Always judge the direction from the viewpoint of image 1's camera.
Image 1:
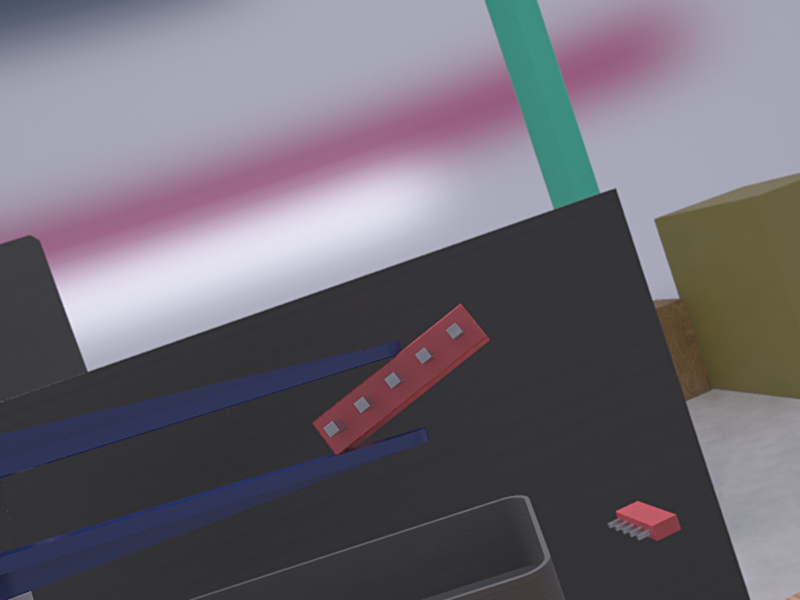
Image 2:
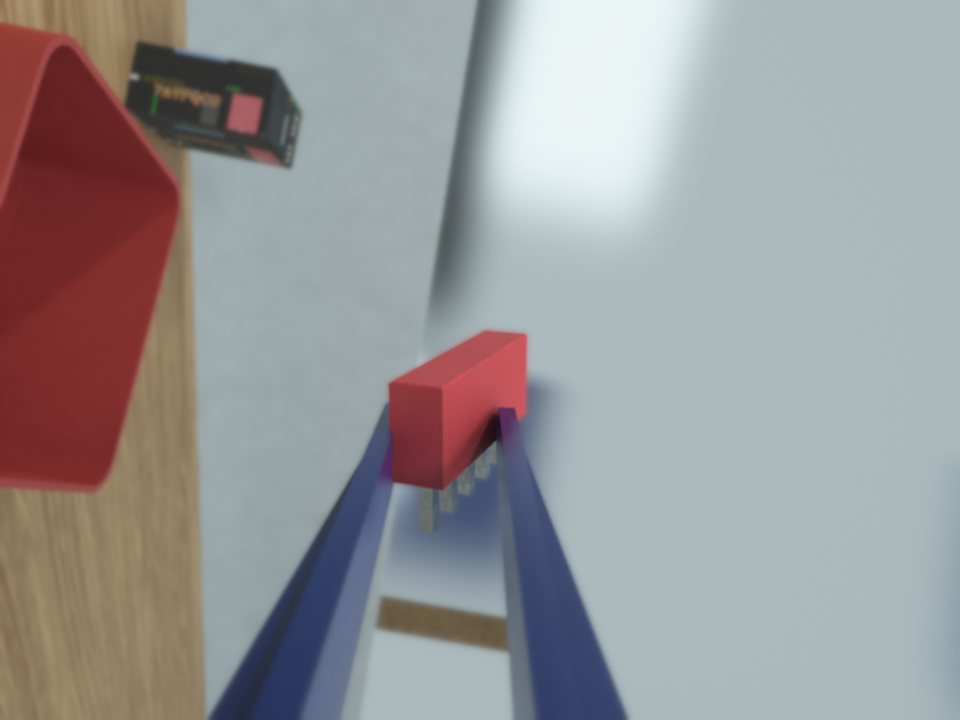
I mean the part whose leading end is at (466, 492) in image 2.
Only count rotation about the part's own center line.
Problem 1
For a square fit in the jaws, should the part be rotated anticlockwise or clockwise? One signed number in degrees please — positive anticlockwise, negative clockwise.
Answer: -21
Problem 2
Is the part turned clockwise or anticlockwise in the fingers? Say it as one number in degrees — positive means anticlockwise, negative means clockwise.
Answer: +21
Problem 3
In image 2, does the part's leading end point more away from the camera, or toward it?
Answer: away
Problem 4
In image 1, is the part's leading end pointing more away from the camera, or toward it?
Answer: toward
